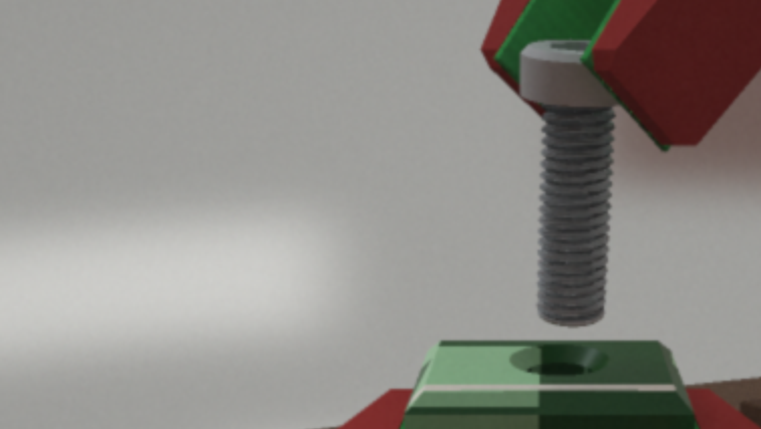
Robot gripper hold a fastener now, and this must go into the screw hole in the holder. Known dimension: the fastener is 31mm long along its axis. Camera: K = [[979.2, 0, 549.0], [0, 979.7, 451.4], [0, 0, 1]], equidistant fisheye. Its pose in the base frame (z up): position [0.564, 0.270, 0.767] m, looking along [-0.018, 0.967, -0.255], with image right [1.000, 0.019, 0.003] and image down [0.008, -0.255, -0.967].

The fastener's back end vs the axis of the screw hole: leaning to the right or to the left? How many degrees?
Right, 2°
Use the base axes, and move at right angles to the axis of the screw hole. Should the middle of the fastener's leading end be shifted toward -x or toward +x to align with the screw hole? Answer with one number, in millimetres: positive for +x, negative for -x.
-1
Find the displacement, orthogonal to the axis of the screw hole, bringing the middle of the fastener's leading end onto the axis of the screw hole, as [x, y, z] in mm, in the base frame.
[-1.3, 1.7, 0.3]
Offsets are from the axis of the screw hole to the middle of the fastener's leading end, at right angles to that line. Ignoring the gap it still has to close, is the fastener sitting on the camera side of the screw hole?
Yes
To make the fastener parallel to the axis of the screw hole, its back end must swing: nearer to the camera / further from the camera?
Further
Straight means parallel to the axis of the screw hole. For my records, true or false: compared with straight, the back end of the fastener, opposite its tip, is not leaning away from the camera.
True
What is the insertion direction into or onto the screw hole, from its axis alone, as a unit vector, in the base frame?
[0.00, 0.16, -0.99]
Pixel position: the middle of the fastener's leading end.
(570, 313)
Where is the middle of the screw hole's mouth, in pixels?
(559, 359)
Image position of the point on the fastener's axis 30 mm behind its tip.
(581, 51)
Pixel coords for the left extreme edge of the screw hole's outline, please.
(524, 359)
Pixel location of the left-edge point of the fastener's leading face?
(537, 312)
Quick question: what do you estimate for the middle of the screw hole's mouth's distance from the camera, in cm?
11.6 cm
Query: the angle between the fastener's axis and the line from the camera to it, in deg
66°
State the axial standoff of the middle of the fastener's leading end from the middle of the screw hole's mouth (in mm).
6 mm
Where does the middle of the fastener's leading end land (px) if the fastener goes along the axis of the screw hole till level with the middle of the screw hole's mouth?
(570, 364)
